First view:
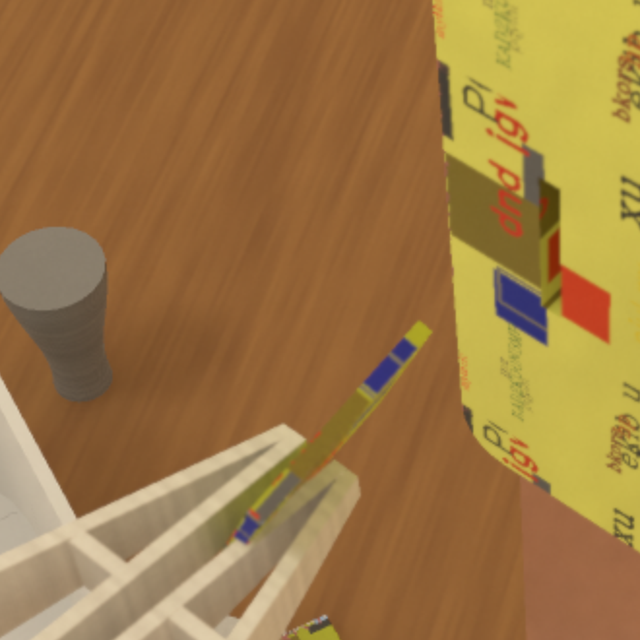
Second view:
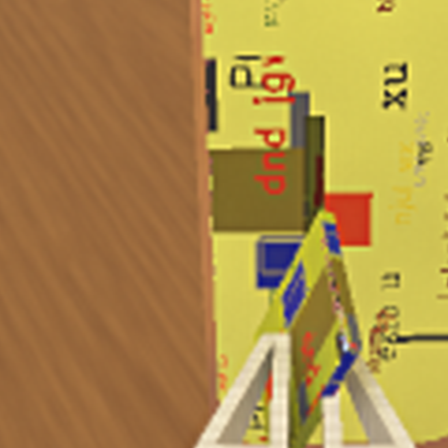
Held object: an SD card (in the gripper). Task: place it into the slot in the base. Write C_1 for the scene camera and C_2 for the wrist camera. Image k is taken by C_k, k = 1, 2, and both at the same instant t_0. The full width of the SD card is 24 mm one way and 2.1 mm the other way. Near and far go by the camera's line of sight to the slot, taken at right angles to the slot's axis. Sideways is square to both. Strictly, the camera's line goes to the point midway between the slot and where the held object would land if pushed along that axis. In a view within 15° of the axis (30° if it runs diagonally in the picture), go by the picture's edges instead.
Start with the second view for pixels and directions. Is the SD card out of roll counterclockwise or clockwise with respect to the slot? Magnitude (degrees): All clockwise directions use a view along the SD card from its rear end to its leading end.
Clockwise, 24 deg
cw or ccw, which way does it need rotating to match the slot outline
ccw
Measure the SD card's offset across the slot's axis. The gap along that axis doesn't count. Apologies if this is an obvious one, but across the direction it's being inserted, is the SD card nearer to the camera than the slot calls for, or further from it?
further
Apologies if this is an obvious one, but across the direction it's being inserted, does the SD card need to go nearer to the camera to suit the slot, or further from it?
nearer
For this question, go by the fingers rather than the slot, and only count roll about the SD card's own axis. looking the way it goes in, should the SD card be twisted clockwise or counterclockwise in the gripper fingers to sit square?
counterclockwise
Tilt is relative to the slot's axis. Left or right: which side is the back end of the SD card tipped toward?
Right
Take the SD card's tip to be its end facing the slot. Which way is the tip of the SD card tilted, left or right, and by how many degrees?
Left, 4 degrees
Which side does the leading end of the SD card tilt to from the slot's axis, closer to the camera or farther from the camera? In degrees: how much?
Closer, 1 deg
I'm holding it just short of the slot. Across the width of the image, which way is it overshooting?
To the left.
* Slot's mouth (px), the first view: [550, 249]
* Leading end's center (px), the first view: [399, 362]
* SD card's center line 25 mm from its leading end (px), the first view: [271, 506]
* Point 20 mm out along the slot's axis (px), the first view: [448, 349]
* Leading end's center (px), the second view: [292, 275]
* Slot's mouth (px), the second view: [314, 184]
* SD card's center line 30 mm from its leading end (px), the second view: [314, 405]
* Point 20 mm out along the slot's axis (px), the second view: [318, 251]
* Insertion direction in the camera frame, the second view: [-0.02, -0.62, 0.78]
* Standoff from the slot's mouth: 24.7 mm
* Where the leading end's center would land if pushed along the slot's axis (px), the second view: [289, 191]
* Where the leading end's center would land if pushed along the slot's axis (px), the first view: [525, 240]
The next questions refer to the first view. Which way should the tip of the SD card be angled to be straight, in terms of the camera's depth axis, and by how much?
Toward the camera, 2°
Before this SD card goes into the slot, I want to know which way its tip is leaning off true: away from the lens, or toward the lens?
Away from the lens
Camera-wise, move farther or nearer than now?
Nearer
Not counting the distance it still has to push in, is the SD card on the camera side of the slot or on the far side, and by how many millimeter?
On the far side, 2.9 mm.
